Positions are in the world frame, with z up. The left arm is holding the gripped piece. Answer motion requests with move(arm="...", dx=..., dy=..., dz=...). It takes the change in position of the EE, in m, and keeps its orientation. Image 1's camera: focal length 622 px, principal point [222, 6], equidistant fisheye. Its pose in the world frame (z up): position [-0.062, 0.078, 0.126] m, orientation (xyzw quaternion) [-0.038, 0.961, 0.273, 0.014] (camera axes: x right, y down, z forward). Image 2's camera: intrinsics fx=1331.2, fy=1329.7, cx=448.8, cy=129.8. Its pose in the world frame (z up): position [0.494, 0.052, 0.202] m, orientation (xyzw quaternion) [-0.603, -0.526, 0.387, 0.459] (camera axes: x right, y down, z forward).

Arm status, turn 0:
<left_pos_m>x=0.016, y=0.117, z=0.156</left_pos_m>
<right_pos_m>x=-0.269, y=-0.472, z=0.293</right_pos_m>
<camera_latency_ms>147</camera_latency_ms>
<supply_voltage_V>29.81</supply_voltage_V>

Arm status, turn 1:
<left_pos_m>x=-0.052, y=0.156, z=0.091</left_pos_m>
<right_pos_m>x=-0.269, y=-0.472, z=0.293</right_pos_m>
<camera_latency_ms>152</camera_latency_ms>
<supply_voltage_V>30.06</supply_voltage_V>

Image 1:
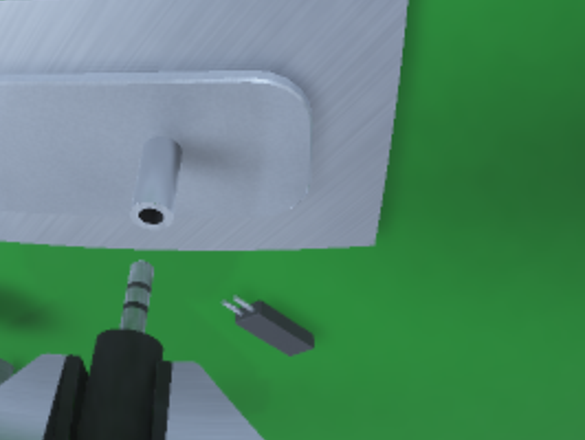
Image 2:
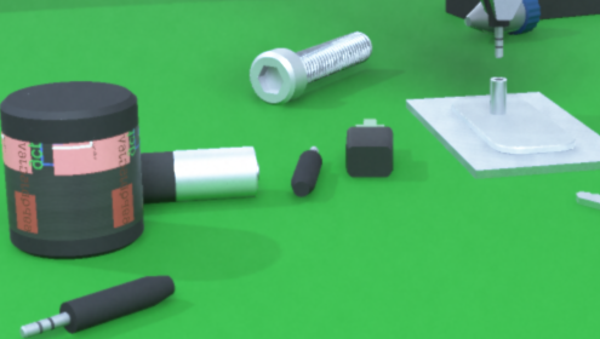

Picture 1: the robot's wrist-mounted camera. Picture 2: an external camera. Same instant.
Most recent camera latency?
152 ms
